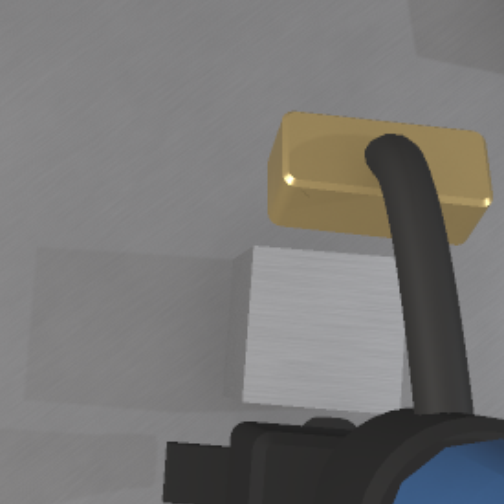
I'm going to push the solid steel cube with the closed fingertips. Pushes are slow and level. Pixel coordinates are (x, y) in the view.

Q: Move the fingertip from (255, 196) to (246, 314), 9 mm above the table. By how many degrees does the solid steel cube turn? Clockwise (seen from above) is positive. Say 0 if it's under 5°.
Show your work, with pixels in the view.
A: In the view, it goes mostly down.
The center of mass is at (310, 331). Projected to the push's height, it's at (300, 332).
The push's line passes left of the center of mass.
Pushing down, left of the center of mass, turns it counterclockwise.
Answer: -28
